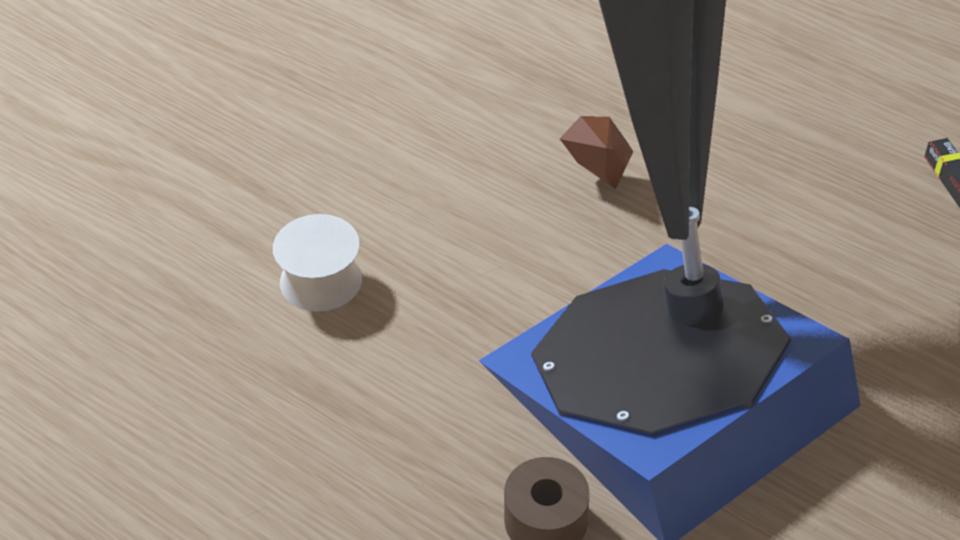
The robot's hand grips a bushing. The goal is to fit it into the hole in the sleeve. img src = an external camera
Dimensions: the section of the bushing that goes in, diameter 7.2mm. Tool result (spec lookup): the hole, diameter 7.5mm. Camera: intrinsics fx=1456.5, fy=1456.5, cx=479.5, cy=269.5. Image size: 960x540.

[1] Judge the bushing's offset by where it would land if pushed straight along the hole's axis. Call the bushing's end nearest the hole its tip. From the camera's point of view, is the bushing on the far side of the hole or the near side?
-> The far side
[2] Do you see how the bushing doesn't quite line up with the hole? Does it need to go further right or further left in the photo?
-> It needs to go further left.
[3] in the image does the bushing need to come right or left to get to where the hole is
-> left
